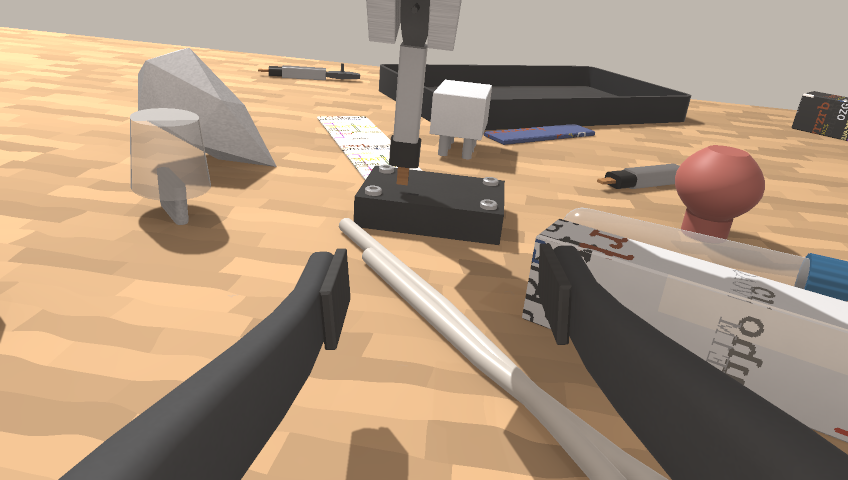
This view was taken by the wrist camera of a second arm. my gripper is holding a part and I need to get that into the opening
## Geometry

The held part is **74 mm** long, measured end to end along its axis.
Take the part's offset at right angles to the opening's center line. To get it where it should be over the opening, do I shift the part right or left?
right
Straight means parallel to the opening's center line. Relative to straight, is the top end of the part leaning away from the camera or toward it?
It leans 4 degrees toward the camera.
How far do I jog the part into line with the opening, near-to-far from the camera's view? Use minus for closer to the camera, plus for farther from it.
-2.1 mm
